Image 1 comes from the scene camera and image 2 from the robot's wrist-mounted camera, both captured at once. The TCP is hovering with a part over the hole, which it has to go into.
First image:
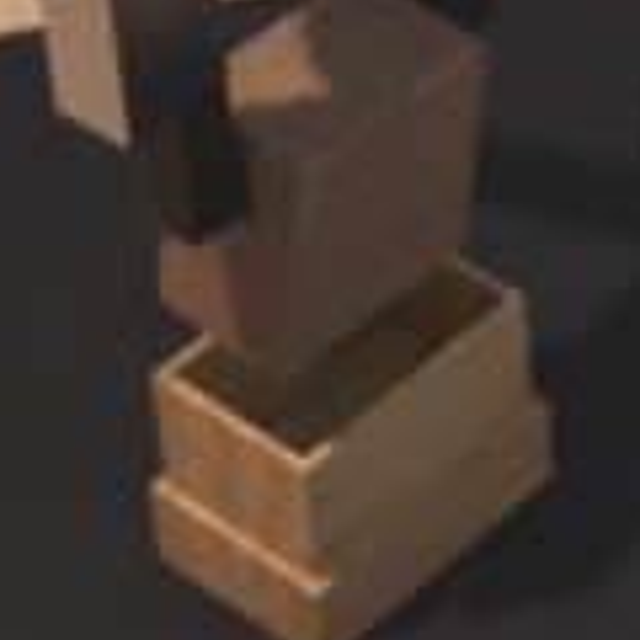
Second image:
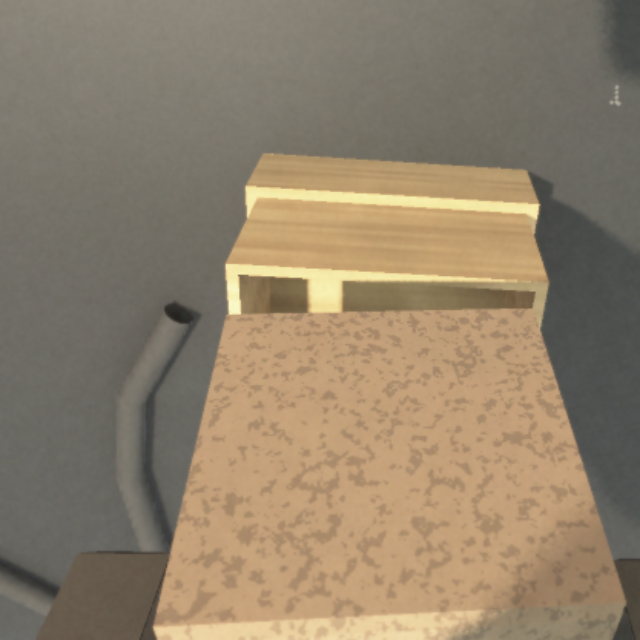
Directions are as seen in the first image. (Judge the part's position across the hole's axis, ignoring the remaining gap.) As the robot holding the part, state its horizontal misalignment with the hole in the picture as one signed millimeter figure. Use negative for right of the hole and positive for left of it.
+3.3 mm
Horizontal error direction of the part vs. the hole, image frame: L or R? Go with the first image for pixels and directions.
L
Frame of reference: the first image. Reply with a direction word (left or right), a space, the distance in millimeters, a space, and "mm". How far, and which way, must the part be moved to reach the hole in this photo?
right 3.3 mm
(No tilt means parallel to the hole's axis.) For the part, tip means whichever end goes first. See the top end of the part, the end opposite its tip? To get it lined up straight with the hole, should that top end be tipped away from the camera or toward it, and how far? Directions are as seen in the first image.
Away from the camera, 2 degrees.
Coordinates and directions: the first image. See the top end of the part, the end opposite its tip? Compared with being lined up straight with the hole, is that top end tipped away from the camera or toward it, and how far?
Toward the camera, 2 degrees.
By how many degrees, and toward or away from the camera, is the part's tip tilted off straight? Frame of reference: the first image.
2 degrees, away from the camera.
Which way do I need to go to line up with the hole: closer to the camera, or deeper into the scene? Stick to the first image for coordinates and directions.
Closer to the camera.
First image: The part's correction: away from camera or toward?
Toward the camera.
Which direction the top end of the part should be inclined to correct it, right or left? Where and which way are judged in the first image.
It should be inclined to the left.
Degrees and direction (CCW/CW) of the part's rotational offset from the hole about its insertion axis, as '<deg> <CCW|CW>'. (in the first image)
2 CCW
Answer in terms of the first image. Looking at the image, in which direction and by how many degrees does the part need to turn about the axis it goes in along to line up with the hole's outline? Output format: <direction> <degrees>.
clockwise 2
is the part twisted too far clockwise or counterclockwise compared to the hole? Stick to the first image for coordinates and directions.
counterclockwise
